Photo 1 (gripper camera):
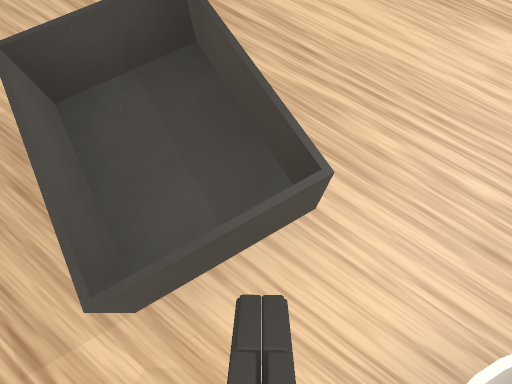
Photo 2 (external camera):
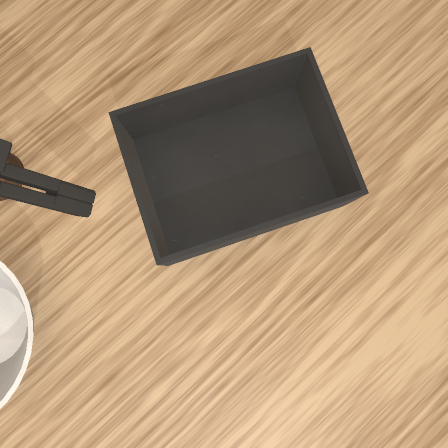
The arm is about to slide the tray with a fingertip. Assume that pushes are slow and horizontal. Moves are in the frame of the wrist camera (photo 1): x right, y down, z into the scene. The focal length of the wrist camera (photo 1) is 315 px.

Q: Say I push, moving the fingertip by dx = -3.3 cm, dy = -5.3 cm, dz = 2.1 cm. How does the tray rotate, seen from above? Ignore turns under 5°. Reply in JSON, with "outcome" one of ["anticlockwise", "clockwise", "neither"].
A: {"outcome": "neither"}
